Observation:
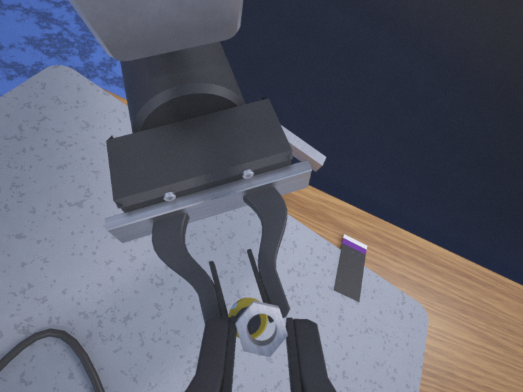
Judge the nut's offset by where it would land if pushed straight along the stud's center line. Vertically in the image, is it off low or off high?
Low
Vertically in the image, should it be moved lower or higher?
Higher
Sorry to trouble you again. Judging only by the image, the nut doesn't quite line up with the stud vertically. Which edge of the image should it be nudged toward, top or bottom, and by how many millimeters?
Top, 1 mm
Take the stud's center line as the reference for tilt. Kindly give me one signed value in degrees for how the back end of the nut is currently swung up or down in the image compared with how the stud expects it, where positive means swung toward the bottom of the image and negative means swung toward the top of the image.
+5°
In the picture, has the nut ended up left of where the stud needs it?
No
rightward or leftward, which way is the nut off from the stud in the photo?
rightward
